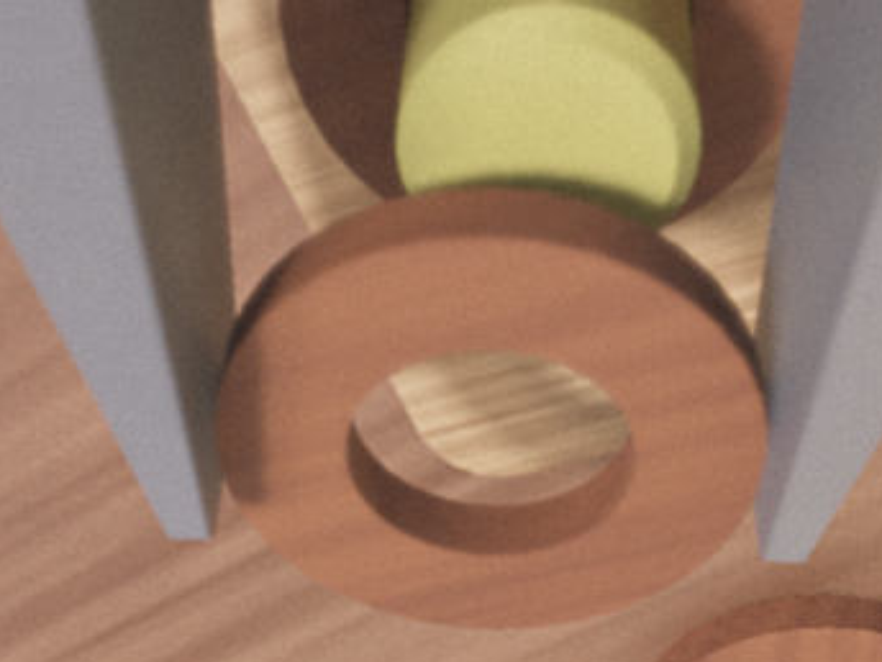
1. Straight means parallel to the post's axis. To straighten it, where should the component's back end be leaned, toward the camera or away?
It should be leaned toward the camera.

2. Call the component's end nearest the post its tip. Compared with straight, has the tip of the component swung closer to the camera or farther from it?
closer

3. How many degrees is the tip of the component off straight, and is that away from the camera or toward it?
4°, toward the camera

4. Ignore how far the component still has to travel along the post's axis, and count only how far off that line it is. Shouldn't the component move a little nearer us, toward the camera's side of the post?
Yes

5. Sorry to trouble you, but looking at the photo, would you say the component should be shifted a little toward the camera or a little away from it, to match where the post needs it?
toward

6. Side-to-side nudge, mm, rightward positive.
2.9 mm

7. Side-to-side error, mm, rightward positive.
-2.9 mm
